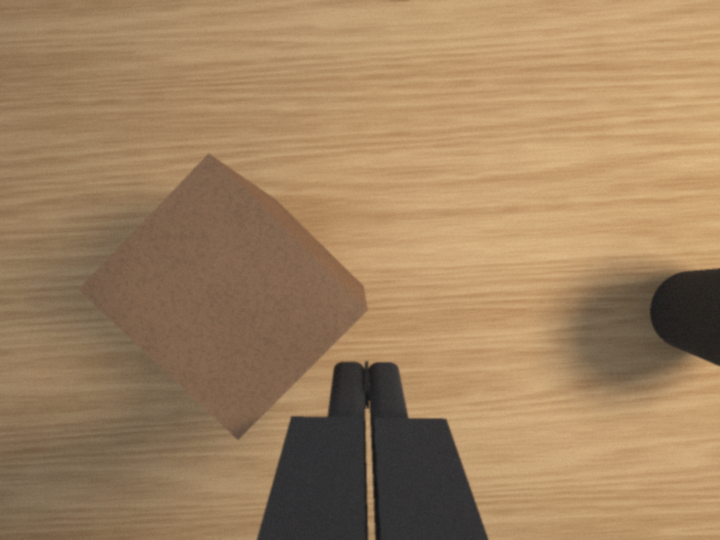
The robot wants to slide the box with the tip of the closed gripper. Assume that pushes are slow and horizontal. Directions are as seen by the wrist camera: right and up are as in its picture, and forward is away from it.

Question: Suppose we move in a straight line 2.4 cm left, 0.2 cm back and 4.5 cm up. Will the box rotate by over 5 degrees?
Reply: Yes.

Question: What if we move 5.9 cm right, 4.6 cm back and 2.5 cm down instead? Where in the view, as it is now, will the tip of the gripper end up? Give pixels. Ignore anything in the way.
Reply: (569, 502)

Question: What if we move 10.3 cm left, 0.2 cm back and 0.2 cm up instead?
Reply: (131, 366)

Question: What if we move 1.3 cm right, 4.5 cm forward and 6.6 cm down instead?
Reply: (387, 458)
